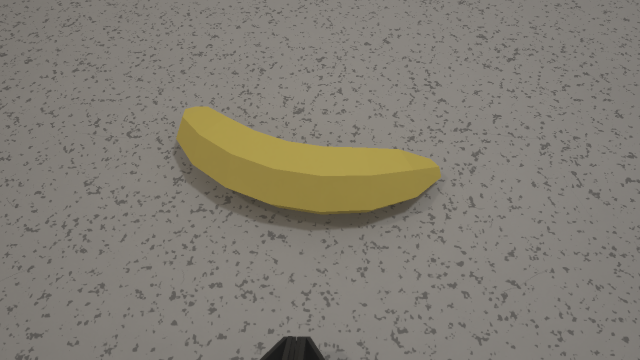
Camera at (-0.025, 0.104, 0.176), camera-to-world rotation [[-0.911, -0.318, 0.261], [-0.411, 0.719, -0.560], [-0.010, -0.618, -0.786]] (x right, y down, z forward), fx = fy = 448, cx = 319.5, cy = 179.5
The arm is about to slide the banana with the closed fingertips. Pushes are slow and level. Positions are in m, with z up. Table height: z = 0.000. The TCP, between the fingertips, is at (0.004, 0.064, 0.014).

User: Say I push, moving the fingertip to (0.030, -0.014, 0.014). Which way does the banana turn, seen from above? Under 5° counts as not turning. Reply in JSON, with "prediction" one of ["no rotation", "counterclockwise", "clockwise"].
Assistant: {"prediction": "counterclockwise"}

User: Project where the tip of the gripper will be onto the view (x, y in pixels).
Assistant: (321, 176)
